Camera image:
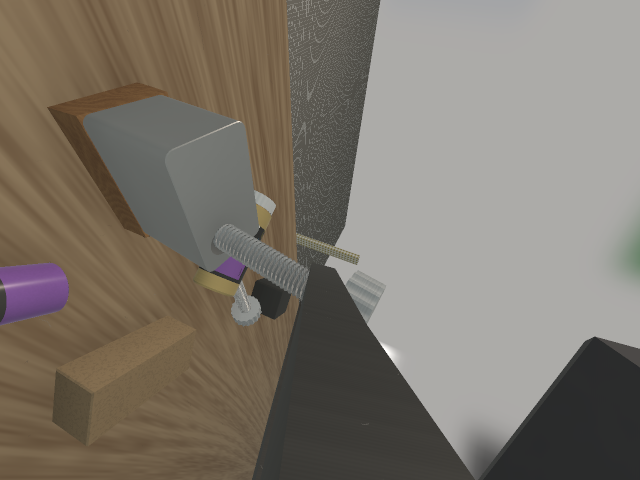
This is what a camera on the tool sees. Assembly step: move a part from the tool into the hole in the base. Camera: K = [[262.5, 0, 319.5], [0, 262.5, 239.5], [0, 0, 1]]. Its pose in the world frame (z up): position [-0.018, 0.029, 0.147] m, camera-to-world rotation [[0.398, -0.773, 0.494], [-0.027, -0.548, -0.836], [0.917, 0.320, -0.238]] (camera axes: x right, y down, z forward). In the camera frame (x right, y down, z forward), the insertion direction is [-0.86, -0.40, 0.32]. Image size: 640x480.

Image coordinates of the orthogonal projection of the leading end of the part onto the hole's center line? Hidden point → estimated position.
[223, 241]
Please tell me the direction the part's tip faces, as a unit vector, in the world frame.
[0.16, 0.00, -0.99]
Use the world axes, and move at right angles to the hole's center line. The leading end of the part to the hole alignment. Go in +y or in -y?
-y
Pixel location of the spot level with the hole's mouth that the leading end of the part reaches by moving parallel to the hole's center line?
[223, 235]
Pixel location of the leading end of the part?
[223, 235]
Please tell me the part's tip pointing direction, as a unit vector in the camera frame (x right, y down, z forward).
[-0.84, -0.44, 0.31]
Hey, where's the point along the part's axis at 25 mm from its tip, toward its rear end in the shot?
[257, 255]
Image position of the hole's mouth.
[222, 241]
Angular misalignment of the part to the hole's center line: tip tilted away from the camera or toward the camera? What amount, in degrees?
1 degree toward
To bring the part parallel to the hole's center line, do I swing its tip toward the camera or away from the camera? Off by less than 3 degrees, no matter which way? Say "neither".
neither
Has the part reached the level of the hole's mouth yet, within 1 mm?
yes
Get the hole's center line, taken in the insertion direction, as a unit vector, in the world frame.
[0.13, -0.03, -0.99]
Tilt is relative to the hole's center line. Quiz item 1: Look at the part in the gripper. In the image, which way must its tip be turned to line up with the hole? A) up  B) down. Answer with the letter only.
B
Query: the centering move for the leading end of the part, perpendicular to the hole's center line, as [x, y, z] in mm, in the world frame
[-2.0, -3.4, -0.2]
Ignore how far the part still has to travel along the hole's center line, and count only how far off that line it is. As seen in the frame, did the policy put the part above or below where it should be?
Above
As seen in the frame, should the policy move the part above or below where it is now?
Below
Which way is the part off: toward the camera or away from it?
Toward the camera, 2.6 mm.
